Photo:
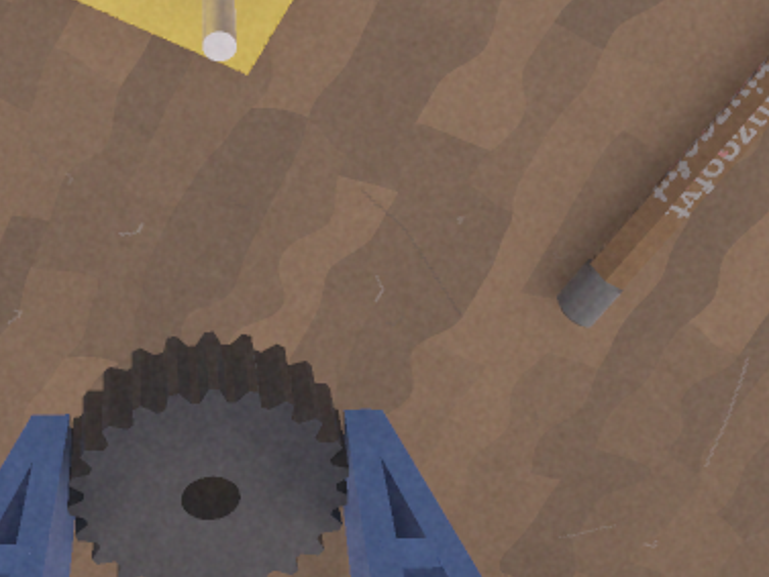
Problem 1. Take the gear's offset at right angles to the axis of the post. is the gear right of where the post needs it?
no
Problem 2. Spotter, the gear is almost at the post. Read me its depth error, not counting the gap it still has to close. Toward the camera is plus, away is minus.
-1.1 mm
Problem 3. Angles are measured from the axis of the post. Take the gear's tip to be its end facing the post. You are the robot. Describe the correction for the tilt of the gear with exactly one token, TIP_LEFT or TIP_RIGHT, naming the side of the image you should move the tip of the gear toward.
TIP_RIGHT
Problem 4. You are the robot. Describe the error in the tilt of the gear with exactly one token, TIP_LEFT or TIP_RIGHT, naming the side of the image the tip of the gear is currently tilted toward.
TIP_LEFT
